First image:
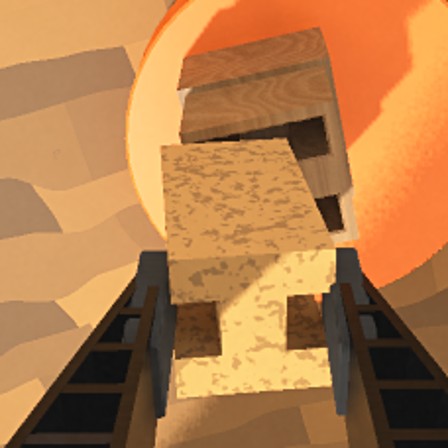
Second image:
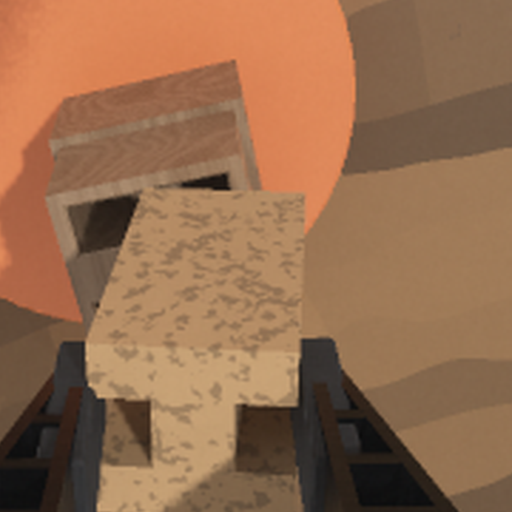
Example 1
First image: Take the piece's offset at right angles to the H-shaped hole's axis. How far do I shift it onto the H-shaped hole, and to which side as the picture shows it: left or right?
12.0 mm to the right

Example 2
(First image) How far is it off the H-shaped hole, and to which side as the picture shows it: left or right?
12.0 mm to the left

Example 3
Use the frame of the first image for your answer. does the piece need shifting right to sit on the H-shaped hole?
yes

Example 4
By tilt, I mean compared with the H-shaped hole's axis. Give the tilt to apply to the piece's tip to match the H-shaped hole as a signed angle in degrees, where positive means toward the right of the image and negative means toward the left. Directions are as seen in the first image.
+6°

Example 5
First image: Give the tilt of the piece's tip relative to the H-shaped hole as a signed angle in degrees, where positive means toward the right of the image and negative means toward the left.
-6°

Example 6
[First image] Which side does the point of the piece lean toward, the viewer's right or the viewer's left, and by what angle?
The viewer's left, 6°

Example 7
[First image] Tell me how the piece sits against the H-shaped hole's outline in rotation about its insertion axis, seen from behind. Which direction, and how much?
Clockwise, 12 degrees

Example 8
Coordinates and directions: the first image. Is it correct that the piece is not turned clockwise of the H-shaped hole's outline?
No

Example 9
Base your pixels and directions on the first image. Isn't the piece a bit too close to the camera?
No

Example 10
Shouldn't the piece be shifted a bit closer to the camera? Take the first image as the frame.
Yes
